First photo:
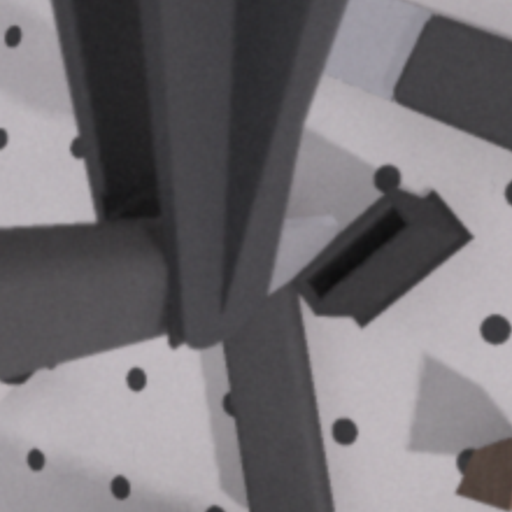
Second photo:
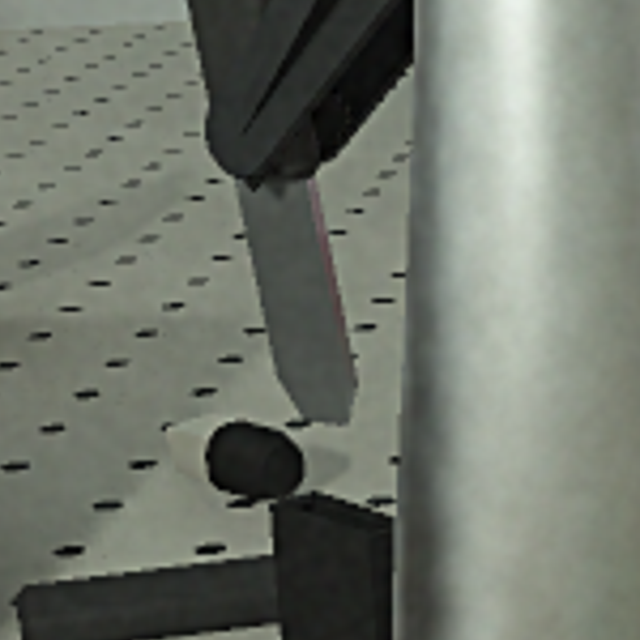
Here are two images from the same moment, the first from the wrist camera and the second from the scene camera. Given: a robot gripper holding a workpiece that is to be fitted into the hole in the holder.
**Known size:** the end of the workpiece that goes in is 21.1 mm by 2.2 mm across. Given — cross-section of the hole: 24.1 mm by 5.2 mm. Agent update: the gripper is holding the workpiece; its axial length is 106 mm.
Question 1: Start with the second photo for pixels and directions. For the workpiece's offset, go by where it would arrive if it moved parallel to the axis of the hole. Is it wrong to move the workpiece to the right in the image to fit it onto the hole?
No
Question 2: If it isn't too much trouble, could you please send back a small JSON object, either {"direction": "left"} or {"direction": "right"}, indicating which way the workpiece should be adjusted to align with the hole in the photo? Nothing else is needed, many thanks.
{"direction": "right"}
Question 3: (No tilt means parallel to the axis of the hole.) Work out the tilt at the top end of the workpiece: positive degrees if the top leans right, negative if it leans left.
-7°
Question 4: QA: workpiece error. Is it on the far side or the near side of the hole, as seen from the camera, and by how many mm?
Far side, 2.4 mm
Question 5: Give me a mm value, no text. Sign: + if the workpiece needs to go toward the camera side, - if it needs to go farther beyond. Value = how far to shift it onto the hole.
2.4
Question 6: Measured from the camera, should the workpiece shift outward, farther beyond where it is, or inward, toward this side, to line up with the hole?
Inward
